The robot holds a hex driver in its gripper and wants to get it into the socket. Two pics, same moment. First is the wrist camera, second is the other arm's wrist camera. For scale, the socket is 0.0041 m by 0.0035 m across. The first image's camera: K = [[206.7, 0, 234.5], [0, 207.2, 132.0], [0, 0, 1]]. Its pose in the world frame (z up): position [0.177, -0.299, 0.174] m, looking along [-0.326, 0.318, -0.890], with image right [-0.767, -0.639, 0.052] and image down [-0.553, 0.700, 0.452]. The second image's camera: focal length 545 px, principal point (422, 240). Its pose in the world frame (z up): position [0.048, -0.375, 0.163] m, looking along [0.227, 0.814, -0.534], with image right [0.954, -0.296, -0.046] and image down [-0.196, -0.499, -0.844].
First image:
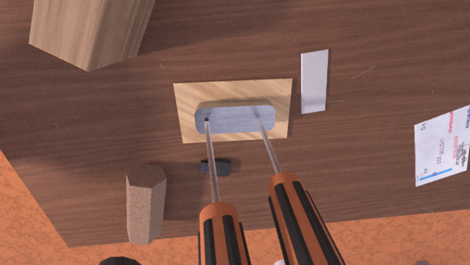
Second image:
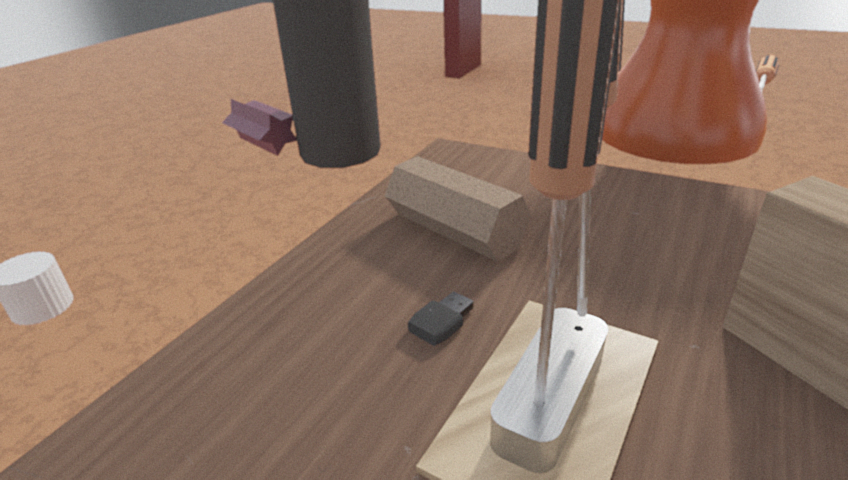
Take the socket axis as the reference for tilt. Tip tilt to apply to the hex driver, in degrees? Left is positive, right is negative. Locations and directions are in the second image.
+5°

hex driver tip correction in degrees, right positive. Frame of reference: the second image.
-5

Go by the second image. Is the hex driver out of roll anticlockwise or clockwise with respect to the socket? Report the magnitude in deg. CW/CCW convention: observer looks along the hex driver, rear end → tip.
Can't tell exactly from this view: probably between 12° clockwise and 27° anticlockwise. A closer look or another angle would help.

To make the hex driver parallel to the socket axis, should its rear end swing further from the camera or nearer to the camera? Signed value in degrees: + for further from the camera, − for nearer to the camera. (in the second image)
+6

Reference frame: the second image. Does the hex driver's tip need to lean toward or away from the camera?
It needs to lean toward the camera.
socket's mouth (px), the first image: (206, 119)
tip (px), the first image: (206, 122)
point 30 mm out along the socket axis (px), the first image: (203, 137)
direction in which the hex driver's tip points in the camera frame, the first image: [-0.17, -0.49, 0.85]
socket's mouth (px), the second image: (578, 328)
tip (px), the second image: (582, 314)
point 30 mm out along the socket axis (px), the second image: (587, 264)
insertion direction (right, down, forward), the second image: [0.05, 0.84, 0.53]
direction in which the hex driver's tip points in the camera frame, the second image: [0.15, 0.79, 0.59]
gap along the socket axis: 8 mm
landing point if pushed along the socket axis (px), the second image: (579, 330)
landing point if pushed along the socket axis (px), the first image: (207, 118)
